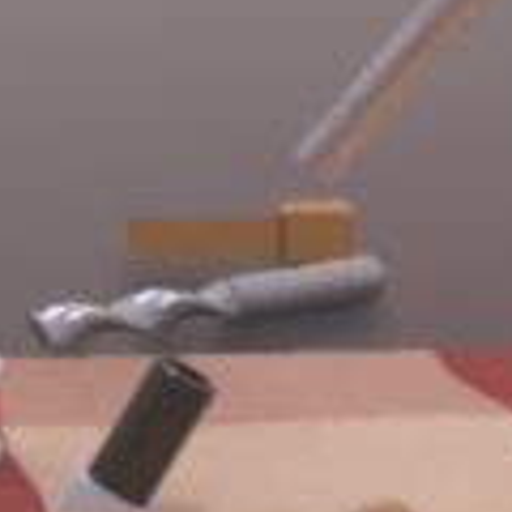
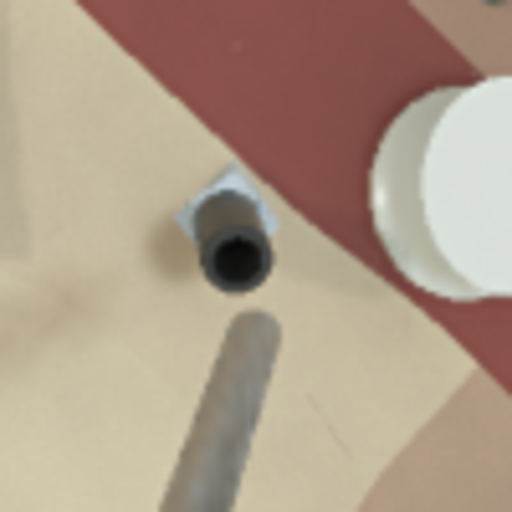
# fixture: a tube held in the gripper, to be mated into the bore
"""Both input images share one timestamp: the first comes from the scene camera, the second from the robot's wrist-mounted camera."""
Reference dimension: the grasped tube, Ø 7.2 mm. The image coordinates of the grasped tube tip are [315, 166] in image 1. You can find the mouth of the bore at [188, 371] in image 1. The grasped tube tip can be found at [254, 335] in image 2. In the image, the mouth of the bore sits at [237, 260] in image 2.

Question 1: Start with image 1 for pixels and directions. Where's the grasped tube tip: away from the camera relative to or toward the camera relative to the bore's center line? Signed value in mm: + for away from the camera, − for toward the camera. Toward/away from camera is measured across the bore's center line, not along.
-1.0

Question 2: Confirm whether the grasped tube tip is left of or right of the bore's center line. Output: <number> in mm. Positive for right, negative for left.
0.2

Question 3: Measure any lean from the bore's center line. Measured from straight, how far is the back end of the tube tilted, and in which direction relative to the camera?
6.4°, toward the camera

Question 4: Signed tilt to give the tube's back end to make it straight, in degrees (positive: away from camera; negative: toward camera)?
+6.4°

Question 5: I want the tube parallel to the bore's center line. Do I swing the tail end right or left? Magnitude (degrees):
Left, 9.1 degrees

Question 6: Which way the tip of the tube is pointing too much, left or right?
It points too much to the left.
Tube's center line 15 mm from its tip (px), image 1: [382, 88]
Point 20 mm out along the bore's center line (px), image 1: [257, 258]
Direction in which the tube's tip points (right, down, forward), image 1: [-0.56, 0.69, 0.45]
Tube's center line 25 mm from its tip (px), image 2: [232, 401]
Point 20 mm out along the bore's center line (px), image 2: [249, 302]
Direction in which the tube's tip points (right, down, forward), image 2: [0.27, -0.35, 0.90]
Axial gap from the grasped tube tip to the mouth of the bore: 36.1 mm
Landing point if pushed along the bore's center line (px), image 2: [232, 256]
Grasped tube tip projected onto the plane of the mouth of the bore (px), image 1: [188, 373]
